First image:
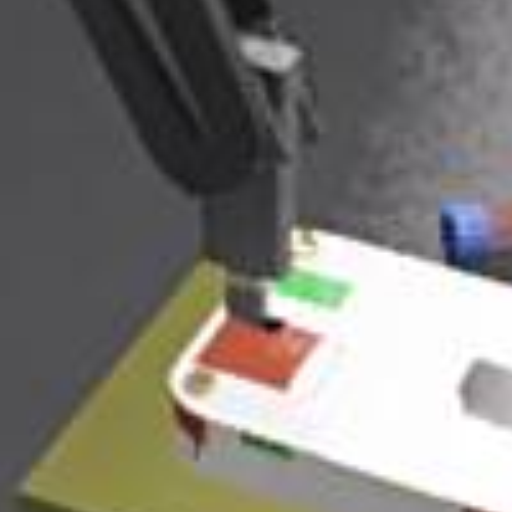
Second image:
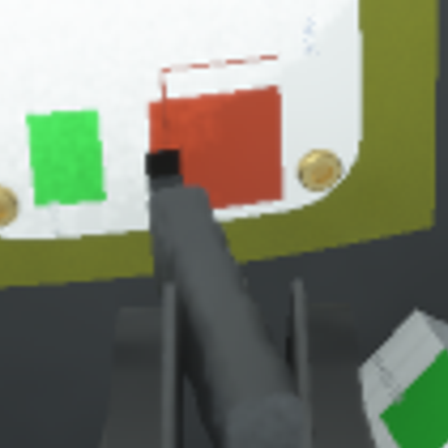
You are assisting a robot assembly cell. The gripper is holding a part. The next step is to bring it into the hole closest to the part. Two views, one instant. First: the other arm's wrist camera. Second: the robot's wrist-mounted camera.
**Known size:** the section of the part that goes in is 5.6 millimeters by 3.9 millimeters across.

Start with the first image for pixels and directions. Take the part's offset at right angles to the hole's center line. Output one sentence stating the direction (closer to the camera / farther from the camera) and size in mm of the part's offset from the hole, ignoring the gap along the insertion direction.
The part is 1.5 mm farther from the camera.
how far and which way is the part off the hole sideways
3.0 mm left
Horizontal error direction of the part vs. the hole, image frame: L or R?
L
